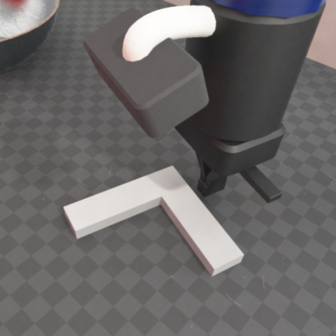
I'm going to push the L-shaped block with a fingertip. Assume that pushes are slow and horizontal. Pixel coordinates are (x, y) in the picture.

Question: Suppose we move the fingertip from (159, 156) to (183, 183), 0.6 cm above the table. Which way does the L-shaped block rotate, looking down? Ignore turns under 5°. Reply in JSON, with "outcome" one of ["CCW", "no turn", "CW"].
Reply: {"outcome": "CW"}
